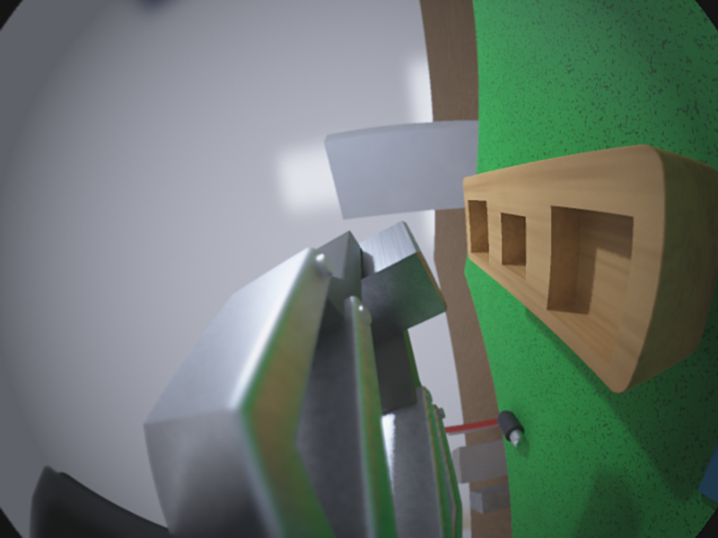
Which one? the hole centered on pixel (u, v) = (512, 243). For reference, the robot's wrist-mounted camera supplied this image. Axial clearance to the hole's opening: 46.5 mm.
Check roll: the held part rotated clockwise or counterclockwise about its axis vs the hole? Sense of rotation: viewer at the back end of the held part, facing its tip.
clockwise

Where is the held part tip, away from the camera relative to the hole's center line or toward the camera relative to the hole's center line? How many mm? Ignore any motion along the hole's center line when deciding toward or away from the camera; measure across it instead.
toward, 20.9 mm

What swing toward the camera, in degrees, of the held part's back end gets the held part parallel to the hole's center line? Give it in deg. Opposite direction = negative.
7

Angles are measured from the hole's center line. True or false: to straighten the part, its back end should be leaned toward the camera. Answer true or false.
true

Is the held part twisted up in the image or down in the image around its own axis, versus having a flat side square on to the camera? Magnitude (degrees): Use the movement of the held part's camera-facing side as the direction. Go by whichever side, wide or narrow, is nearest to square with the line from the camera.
down, 32°

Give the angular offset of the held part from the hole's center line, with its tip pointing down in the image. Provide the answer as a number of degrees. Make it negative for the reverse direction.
-21

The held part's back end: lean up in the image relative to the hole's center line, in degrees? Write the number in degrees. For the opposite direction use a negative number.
-21

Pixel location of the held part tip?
(426, 262)

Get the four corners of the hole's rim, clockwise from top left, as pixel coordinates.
(500, 212), (525, 216), (525, 280), (501, 265)

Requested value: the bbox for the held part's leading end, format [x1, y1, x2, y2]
[406, 222, 447, 305]

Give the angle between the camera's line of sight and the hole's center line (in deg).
65°

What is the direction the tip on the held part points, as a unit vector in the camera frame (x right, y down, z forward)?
[0.86, -0.45, -0.25]

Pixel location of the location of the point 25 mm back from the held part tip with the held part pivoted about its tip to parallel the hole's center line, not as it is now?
(361, 268)

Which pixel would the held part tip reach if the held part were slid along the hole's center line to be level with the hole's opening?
(534, 251)
